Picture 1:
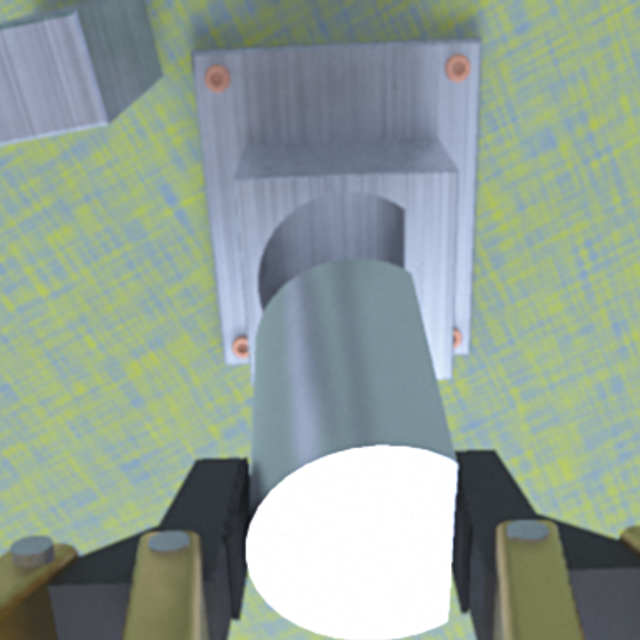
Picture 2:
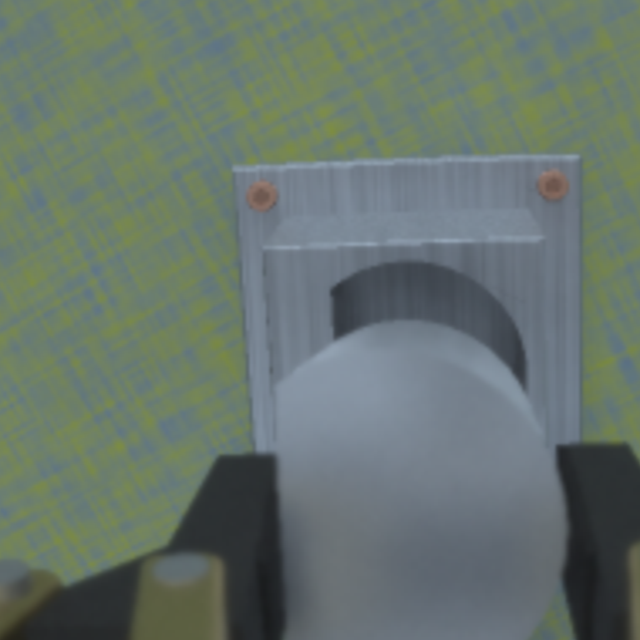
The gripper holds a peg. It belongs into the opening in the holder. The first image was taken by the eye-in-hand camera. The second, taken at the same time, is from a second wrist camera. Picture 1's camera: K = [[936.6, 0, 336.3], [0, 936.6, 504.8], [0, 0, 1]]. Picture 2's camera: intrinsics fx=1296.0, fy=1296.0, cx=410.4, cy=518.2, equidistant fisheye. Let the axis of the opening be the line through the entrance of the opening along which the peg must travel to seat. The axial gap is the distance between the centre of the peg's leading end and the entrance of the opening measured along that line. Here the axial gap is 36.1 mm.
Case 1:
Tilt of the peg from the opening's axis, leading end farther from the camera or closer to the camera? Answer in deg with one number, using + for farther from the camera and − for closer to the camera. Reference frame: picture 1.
-9
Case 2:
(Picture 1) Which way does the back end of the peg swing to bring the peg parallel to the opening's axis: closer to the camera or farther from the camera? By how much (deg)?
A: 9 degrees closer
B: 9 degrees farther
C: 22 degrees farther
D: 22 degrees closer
A
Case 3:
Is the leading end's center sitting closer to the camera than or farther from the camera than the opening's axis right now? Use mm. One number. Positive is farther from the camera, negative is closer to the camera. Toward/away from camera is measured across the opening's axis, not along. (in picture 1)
-0.2
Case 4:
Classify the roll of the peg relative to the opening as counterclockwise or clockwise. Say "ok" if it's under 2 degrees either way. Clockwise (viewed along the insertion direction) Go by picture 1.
ok
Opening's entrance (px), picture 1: (349, 285)
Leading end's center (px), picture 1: (353, 350)
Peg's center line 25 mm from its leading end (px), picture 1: (363, 435)
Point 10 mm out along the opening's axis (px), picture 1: (350, 301)
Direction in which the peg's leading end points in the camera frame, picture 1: [-0.05, -0.64, 0.76]
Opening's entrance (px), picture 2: (408, 378)
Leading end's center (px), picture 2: (407, 449)
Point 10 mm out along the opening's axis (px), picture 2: (407, 395)
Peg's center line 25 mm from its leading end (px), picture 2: (398, 482)
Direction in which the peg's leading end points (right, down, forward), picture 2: [0.04, -0.20, 0.98]
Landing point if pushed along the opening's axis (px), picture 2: (410, 379)
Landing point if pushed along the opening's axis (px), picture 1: (347, 285)
